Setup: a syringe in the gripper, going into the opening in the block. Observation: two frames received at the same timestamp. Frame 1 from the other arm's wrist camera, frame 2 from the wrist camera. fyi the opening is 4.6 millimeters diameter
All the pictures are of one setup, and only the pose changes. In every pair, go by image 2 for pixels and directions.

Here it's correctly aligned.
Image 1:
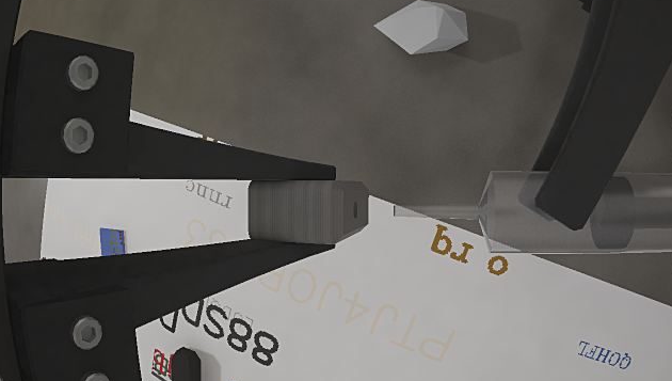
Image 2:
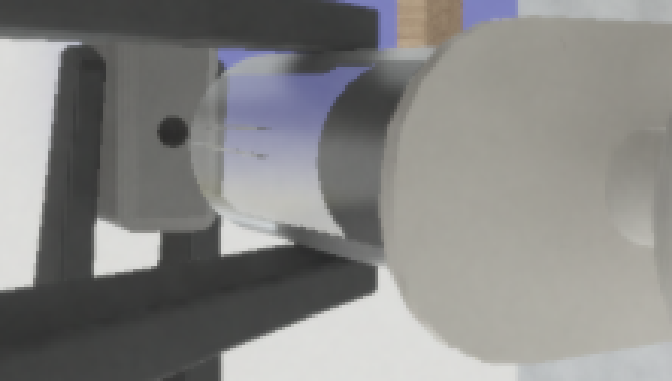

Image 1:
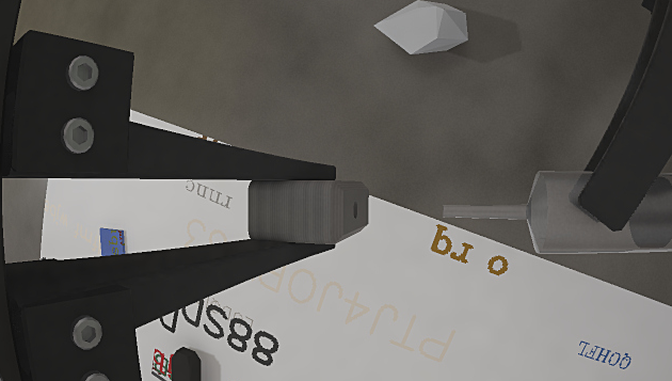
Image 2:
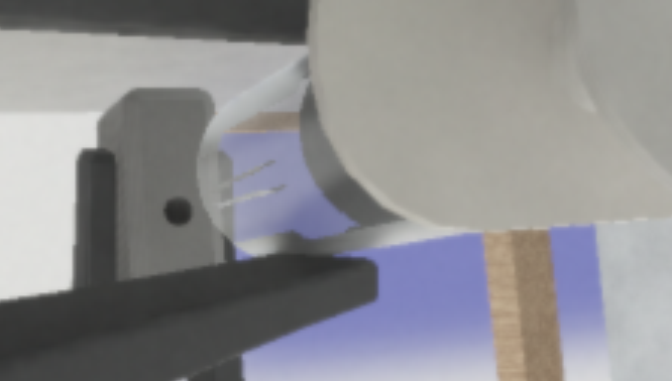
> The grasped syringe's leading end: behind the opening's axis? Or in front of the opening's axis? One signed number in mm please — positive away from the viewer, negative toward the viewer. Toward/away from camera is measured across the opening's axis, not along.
-0.1
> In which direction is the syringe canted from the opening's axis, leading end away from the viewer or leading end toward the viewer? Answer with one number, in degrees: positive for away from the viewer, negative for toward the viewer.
0
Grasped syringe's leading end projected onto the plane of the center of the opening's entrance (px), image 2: (177,211)
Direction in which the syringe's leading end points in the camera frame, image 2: [-0.42, 0.19, 0.89]
